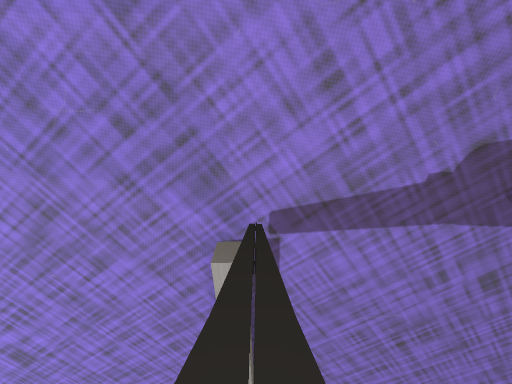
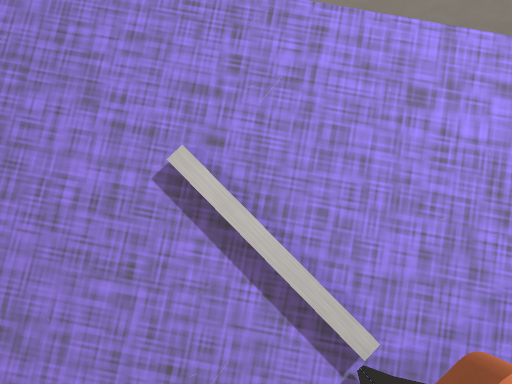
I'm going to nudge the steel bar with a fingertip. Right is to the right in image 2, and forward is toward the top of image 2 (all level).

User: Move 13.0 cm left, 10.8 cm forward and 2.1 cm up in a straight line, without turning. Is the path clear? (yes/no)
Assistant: yes
